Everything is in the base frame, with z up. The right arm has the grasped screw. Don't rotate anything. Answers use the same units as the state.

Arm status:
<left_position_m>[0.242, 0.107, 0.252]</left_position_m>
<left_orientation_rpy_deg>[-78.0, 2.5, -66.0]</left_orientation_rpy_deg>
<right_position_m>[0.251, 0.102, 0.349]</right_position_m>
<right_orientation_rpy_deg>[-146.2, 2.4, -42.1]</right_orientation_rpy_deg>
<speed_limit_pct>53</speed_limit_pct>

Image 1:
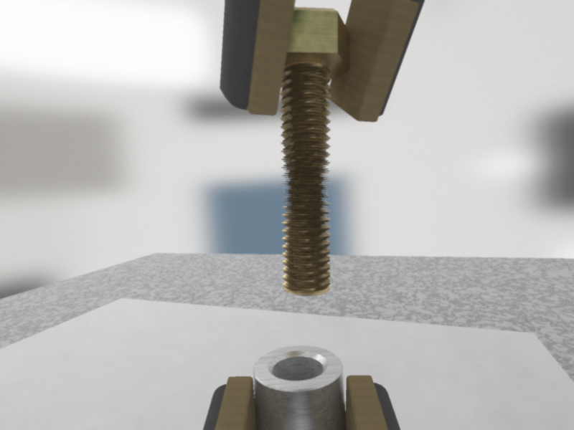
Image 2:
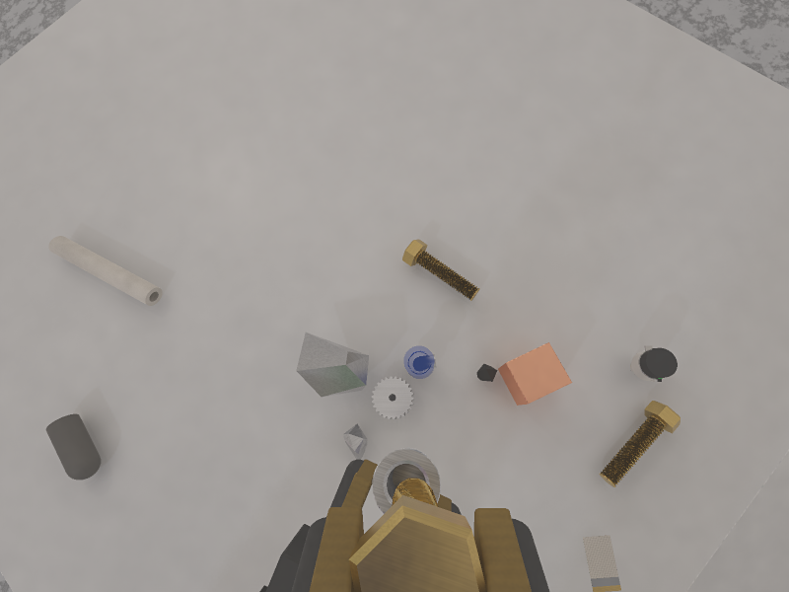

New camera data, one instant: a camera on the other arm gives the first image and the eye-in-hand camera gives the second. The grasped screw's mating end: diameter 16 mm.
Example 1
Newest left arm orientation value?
[-78.0, 2.5, -66.0]

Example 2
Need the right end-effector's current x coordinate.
0.251 m
